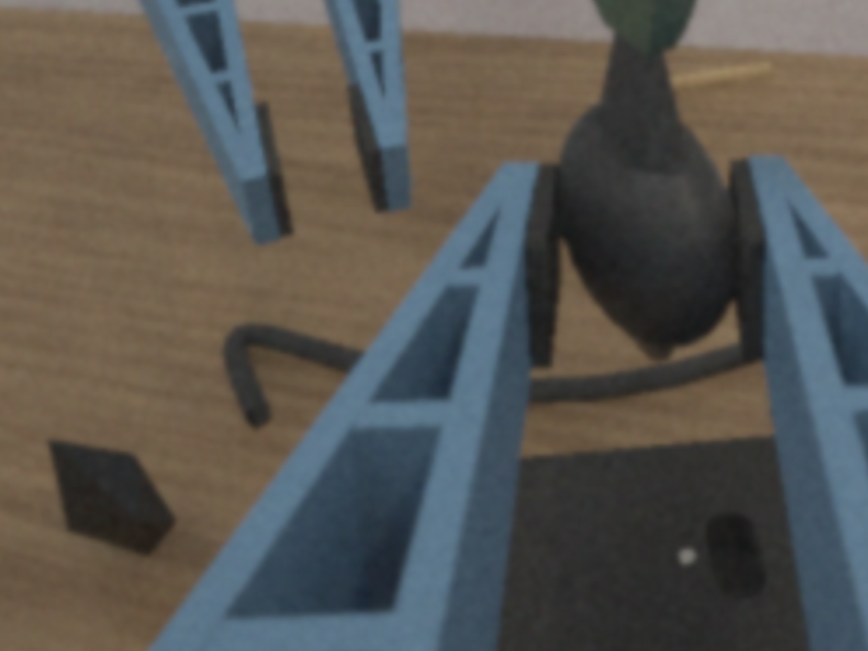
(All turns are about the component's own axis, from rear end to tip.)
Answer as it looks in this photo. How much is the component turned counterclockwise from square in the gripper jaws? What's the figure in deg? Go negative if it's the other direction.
+27

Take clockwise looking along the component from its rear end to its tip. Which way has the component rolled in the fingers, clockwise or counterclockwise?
Counterclockwise
